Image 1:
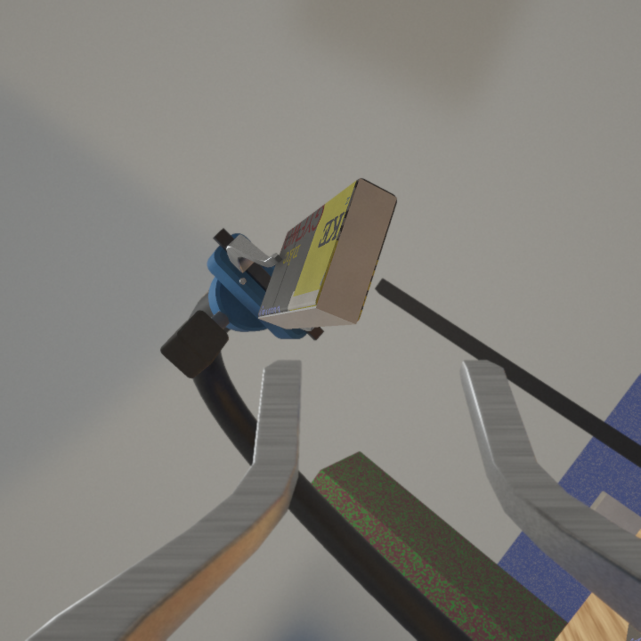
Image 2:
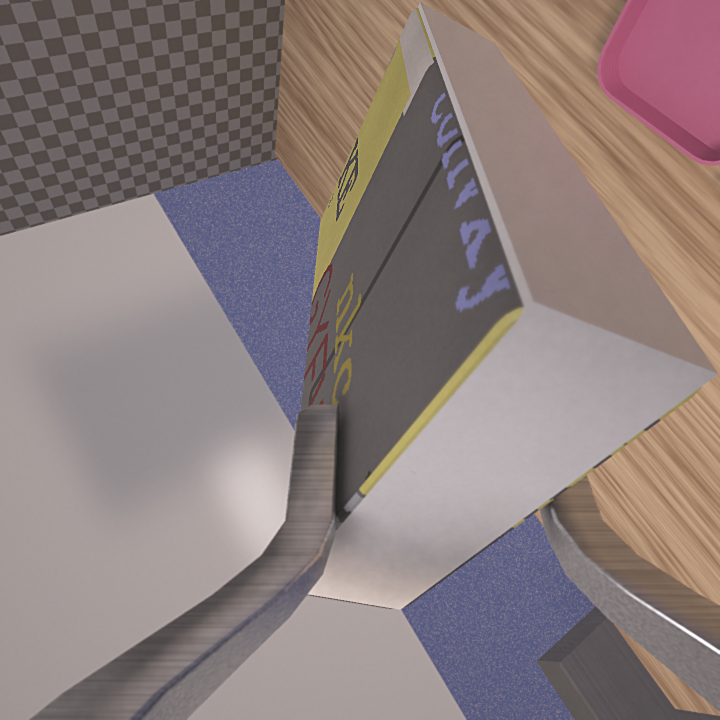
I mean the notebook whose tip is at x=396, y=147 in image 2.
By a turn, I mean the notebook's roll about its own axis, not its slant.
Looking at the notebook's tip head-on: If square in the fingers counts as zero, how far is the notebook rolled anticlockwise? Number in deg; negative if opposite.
24

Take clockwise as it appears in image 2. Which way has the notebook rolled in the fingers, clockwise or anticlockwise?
clockwise
